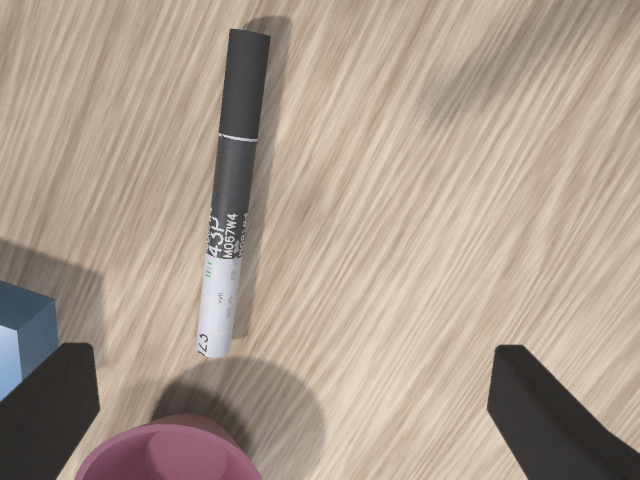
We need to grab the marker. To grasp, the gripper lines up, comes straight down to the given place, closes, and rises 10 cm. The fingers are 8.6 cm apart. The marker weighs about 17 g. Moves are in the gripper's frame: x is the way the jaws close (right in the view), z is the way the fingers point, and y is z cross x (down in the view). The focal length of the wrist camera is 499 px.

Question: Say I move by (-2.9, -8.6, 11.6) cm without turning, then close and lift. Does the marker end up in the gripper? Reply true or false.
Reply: true

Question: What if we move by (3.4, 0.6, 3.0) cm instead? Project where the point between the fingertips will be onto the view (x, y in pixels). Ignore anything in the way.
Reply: (419, 339)
